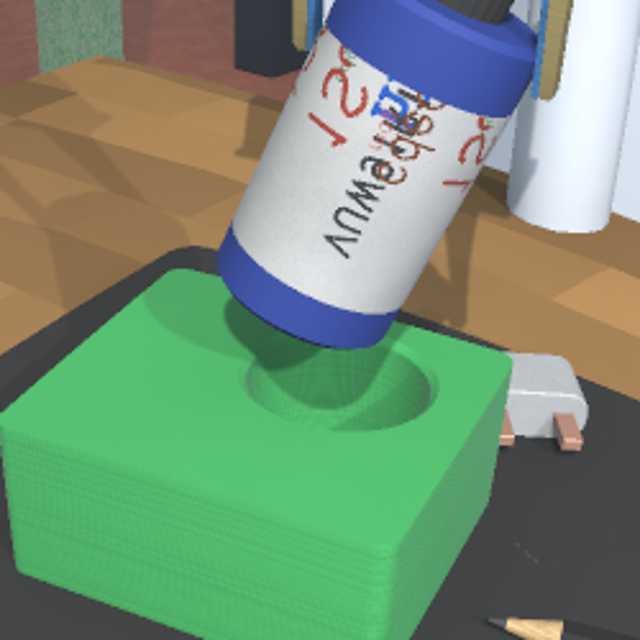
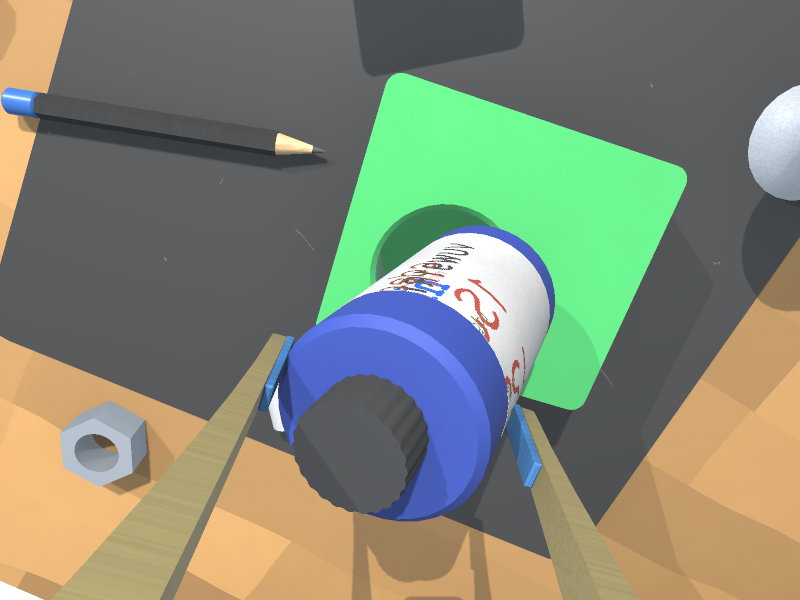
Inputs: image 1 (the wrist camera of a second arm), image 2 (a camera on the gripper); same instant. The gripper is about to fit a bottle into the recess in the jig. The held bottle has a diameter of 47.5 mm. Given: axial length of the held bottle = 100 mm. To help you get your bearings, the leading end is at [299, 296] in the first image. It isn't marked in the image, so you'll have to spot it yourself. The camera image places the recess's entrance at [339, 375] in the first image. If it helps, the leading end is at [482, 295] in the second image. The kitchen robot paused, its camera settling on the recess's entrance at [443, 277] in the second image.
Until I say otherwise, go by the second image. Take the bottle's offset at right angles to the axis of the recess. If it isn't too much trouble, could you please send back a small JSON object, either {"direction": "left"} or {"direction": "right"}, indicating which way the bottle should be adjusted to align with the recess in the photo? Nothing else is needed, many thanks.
{"direction": "left"}
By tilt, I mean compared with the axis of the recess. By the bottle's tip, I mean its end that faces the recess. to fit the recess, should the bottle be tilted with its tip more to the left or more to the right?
left
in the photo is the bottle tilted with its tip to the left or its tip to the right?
right
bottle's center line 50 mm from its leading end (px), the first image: [383, 134]
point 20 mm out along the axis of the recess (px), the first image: [343, 310]
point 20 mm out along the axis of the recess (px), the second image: [446, 294]
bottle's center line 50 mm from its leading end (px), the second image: [433, 354]
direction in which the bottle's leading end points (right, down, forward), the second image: [0.36, -0.31, 0.88]
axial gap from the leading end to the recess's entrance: 23.2 mm
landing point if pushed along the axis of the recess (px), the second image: [474, 275]
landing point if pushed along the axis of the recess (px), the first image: [296, 372]
